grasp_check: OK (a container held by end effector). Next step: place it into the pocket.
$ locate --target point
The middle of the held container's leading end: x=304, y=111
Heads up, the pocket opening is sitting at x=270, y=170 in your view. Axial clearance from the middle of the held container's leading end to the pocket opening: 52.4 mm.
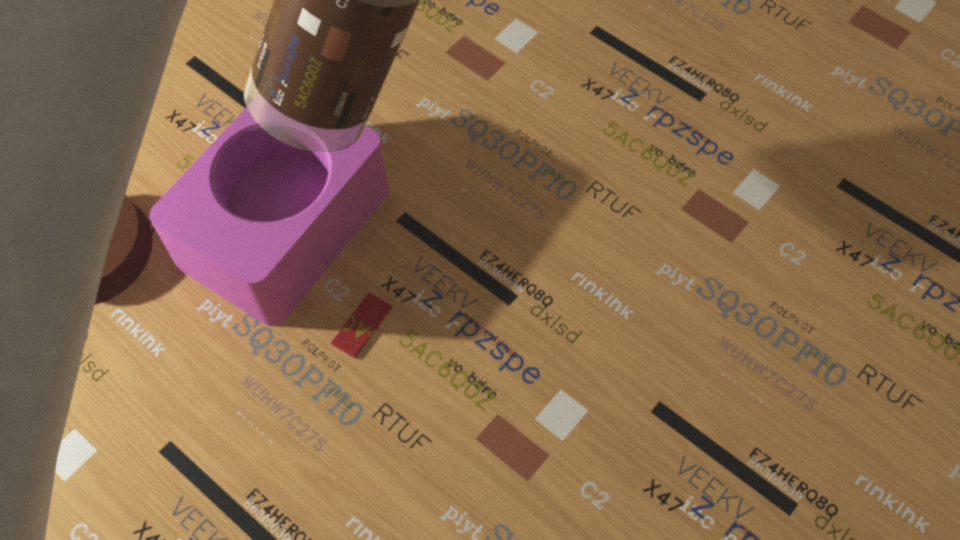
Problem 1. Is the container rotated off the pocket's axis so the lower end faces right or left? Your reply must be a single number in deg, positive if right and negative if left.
-28

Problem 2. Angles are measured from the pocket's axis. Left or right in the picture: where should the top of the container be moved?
Left

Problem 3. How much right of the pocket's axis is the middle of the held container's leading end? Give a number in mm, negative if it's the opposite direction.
+25.6

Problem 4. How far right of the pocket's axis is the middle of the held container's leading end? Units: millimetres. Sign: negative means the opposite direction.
+25.6

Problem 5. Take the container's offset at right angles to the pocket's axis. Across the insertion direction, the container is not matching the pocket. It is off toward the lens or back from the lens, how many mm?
Toward the lens, 8.9 mm.

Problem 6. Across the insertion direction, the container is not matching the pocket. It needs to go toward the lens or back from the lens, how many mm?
Back from the lens, 8.9 mm.

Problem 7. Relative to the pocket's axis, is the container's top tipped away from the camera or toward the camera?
Away

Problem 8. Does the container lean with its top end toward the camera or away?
away

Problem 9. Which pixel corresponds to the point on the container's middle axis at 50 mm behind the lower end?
x=333, y=32

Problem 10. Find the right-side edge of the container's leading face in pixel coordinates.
x=356, y=116

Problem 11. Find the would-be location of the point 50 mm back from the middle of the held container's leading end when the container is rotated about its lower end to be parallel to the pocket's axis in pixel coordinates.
x=285, y=45

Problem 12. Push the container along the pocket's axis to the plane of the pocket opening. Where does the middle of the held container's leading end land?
x=320, y=170
